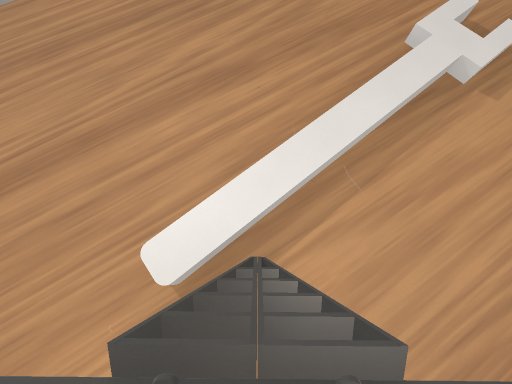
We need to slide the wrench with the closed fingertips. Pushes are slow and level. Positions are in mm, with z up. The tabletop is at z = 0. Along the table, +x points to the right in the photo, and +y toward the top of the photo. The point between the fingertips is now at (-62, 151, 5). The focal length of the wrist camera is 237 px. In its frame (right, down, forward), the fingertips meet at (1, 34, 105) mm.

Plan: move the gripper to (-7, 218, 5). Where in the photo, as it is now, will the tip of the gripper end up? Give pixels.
(359, 137)

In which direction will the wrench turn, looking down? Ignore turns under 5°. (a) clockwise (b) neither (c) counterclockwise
b
